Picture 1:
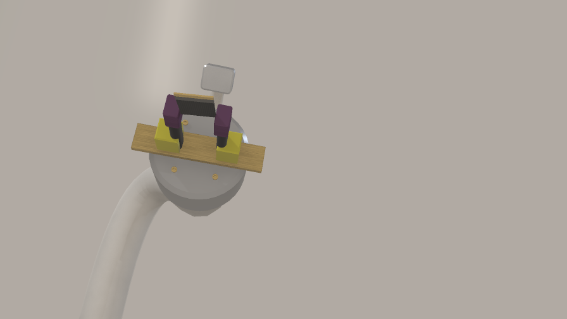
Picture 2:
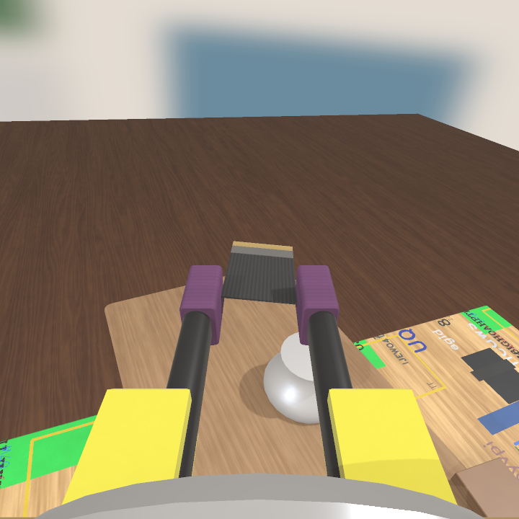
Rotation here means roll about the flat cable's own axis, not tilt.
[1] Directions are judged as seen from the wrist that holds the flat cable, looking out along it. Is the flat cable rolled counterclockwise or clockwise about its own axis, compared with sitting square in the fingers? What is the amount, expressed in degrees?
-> 5° clockwise

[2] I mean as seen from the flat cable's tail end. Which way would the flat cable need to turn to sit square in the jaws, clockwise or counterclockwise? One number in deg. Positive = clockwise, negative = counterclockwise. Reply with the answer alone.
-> -5
